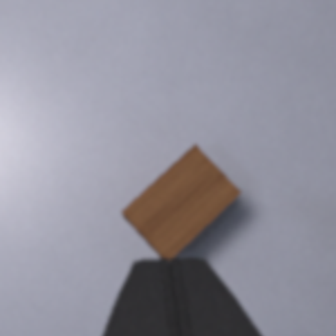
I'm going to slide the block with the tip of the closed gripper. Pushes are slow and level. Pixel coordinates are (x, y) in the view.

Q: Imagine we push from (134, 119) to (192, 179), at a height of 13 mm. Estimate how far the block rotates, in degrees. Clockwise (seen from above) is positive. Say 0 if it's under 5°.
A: 41
